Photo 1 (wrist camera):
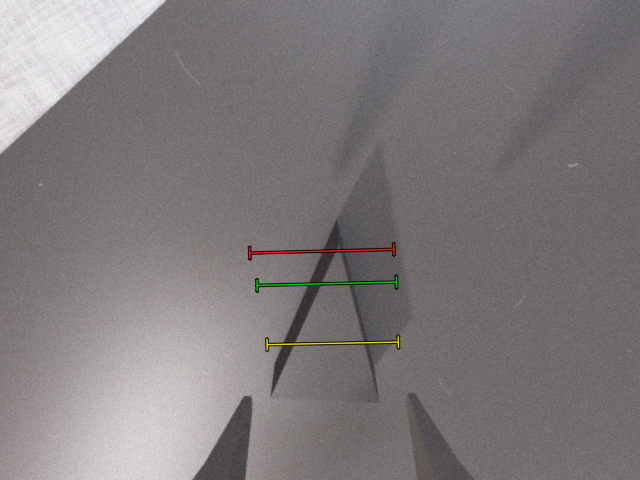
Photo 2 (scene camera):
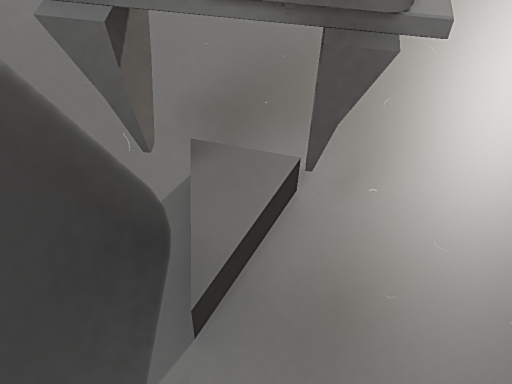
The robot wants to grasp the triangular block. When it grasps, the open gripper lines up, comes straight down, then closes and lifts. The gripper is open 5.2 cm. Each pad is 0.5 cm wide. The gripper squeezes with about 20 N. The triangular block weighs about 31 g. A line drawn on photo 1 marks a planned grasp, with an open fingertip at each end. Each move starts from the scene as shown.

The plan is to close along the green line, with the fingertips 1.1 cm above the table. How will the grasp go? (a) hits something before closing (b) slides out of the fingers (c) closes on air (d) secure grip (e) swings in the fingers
d

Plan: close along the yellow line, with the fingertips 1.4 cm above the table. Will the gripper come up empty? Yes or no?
No
